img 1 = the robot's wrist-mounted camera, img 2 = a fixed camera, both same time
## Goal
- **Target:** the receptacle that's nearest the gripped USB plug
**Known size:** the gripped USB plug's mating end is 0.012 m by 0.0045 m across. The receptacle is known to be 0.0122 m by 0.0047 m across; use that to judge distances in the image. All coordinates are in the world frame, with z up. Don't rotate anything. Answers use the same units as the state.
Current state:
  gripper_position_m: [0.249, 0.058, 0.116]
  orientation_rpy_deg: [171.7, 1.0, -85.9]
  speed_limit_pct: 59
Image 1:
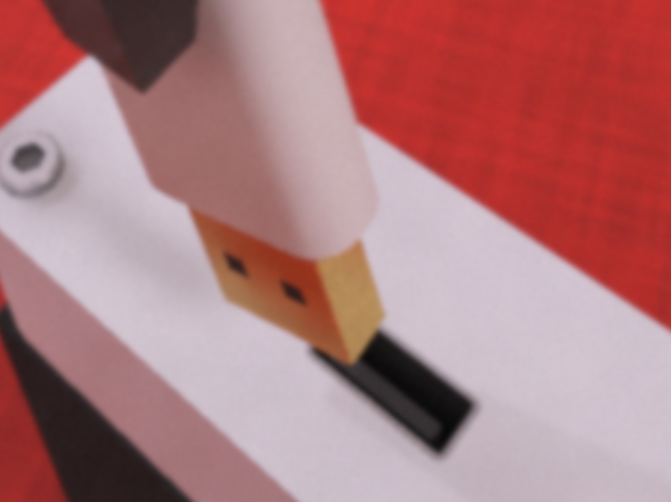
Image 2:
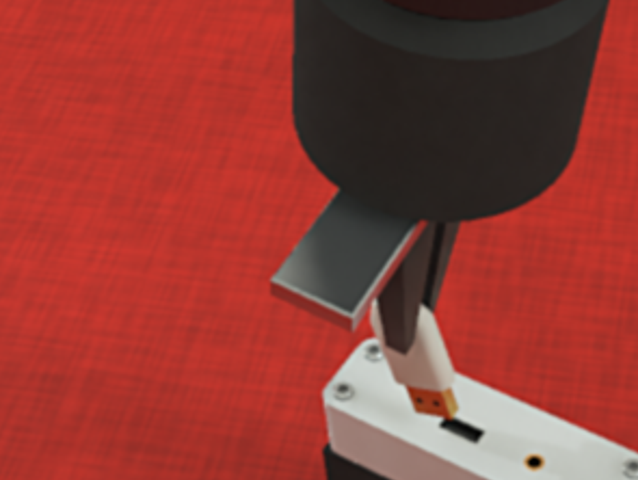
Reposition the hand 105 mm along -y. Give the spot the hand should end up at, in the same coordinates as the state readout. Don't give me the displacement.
[0.249, -0.047, 0.116]

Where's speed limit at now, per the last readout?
59%
